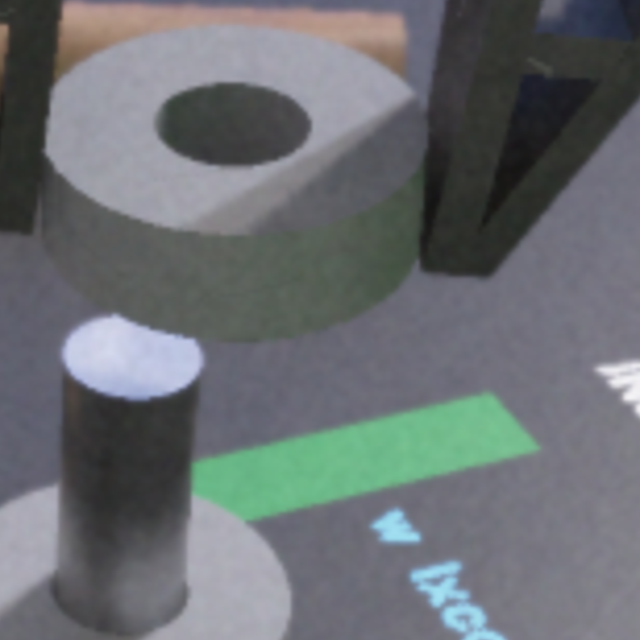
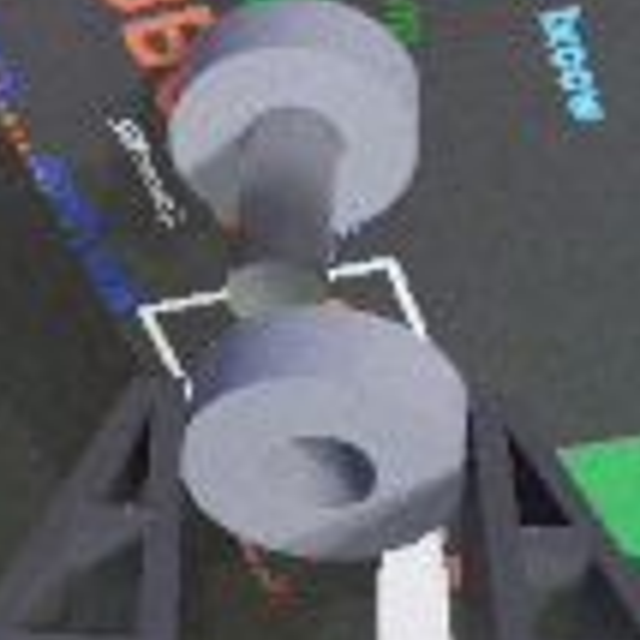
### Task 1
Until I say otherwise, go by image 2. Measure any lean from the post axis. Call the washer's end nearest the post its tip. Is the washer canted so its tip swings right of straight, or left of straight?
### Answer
Right

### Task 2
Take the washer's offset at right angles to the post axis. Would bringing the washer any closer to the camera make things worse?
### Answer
No

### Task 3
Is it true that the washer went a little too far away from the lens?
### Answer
Yes

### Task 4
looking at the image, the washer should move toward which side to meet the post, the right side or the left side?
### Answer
the left side
